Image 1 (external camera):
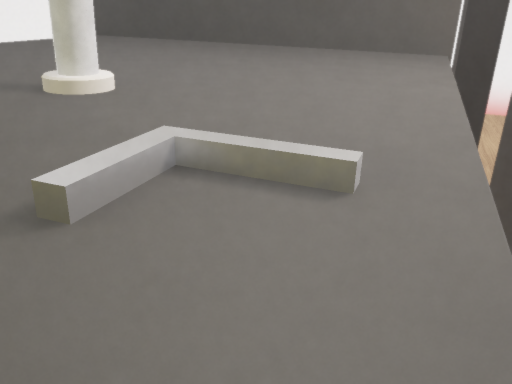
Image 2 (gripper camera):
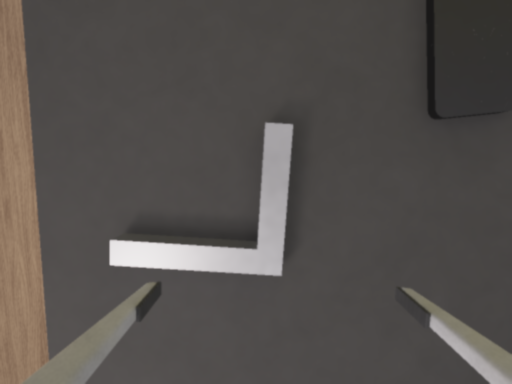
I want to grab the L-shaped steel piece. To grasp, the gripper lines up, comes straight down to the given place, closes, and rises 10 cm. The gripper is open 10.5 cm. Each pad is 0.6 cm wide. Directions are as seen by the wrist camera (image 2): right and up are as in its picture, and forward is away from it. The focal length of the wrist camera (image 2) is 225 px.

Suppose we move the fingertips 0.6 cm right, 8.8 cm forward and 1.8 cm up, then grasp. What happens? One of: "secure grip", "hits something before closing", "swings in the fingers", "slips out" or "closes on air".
closes on air

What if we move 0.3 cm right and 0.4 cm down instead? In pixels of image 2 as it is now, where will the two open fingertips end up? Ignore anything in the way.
(168, 295) and (401, 301)

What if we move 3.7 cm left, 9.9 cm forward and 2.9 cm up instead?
(166, 208) and (284, 210)
